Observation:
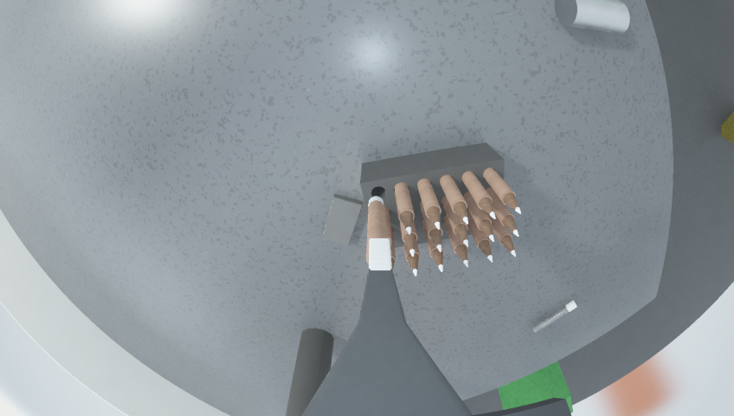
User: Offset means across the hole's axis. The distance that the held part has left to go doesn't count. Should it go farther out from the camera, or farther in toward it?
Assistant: Farther out from the camera, 2.6 mm.
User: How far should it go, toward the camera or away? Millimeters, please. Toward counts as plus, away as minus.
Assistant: -2.6 mm
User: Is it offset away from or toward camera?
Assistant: Toward
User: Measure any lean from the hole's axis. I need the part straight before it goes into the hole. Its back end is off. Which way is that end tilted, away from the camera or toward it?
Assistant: Toward the camera.
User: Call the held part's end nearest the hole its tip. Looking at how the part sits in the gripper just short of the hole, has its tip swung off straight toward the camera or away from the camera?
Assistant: Its tip has swung 11° away from the camera.
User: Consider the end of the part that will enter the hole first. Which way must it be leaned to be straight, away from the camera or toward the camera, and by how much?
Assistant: Toward the camera, 11°
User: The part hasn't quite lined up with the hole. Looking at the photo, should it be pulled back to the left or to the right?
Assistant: It should be pulled back to the right.
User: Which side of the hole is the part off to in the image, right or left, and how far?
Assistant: Left, 2.0 mm
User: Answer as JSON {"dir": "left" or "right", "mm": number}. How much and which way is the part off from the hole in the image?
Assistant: {"dir": "left", "mm": 2.0}
